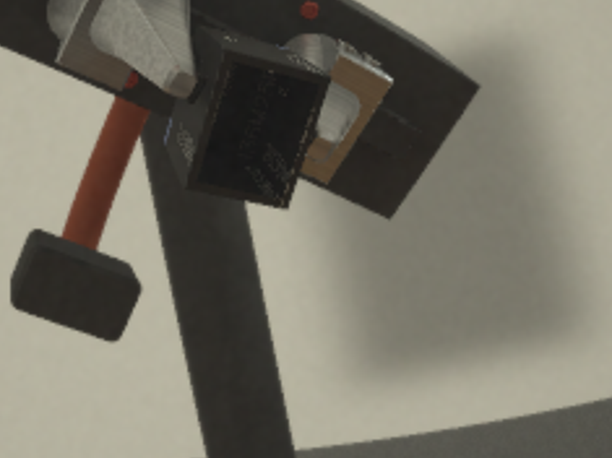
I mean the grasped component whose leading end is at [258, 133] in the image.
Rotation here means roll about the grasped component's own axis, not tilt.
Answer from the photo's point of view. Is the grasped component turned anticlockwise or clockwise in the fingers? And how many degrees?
Anticlockwise, 11°

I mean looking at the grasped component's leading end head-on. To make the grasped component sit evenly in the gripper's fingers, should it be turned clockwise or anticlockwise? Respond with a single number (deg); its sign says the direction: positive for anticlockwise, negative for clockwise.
-11

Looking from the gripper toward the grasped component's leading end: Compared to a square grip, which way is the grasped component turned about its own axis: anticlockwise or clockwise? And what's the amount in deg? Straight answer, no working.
Clockwise, 11°
